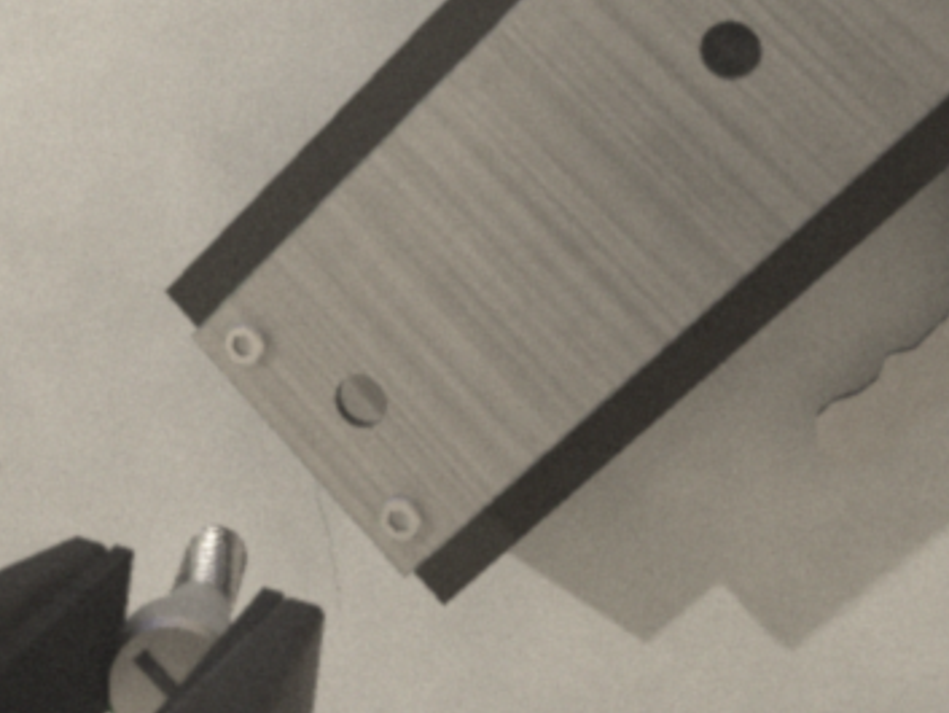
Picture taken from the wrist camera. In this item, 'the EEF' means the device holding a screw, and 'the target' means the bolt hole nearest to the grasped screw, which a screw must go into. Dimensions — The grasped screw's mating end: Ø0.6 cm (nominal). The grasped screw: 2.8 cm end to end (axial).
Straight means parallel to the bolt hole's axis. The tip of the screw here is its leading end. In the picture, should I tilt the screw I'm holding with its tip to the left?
No
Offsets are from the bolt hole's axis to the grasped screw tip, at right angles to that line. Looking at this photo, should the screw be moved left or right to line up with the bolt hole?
It should be moved right.
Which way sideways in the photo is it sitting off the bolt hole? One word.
left
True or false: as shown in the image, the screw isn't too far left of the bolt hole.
False
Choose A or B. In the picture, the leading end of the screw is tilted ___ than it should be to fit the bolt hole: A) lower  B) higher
A
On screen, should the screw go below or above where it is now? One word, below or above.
above
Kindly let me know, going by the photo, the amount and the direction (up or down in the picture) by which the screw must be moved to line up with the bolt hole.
Up, 2.1 mm
